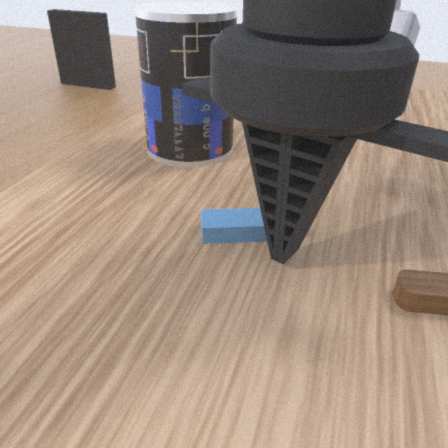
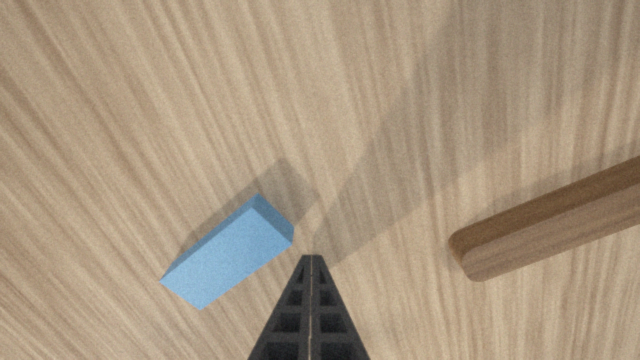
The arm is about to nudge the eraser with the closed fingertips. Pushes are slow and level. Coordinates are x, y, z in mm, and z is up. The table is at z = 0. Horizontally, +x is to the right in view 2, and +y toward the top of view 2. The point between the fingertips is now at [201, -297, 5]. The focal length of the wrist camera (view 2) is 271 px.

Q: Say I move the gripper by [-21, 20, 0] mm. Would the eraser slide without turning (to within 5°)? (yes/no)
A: no

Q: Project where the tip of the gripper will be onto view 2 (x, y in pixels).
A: [255, 232]
